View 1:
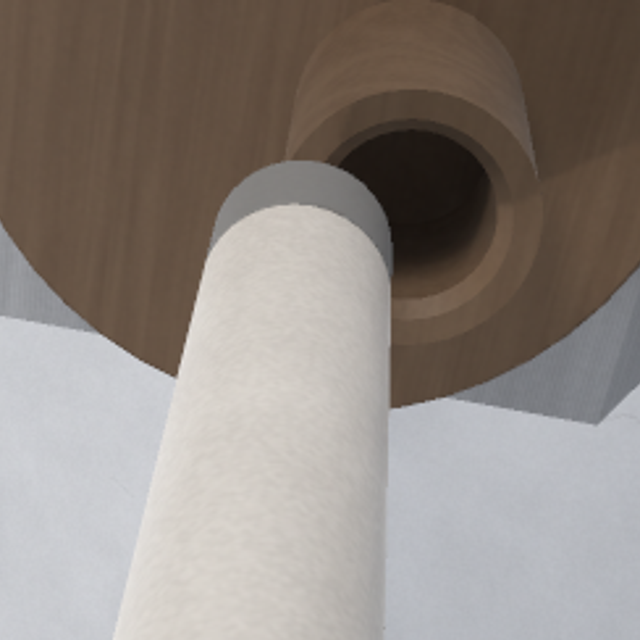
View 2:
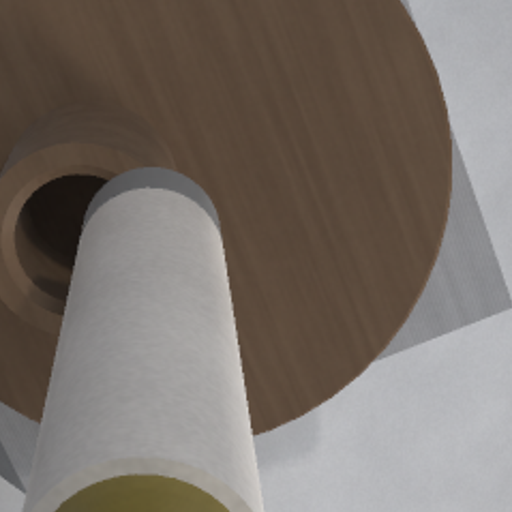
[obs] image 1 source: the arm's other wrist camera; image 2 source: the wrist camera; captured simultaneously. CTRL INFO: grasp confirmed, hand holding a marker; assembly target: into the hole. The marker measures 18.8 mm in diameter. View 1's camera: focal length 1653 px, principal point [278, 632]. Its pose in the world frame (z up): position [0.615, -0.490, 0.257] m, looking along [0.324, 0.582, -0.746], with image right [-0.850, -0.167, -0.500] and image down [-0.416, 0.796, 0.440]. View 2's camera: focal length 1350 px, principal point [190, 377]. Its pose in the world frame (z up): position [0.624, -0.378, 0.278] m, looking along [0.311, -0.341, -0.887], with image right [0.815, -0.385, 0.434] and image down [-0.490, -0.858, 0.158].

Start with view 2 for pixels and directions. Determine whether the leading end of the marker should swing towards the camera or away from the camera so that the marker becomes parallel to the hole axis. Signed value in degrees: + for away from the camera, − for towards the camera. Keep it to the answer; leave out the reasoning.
0
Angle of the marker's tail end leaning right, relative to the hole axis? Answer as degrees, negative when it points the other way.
0
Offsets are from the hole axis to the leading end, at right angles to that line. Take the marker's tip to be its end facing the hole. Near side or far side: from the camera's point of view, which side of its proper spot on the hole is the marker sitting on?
Near side
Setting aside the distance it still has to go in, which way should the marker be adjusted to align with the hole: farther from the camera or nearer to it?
Farther
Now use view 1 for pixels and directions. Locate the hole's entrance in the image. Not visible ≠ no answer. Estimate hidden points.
[408, 222]
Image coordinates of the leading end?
[302, 244]
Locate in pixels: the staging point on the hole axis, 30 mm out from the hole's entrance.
[409, 342]
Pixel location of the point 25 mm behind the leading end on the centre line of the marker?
[288, 350]
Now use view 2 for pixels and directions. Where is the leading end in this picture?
[151, 233]
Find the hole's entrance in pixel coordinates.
[80, 243]
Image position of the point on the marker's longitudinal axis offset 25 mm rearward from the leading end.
[150, 287]
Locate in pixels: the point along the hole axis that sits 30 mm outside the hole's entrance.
[67, 307]
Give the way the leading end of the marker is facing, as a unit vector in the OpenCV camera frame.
[-0.02, -0.36, 0.93]
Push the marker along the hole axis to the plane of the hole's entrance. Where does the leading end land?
[152, 212]
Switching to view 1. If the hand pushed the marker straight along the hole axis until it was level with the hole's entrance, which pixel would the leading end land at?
[307, 204]
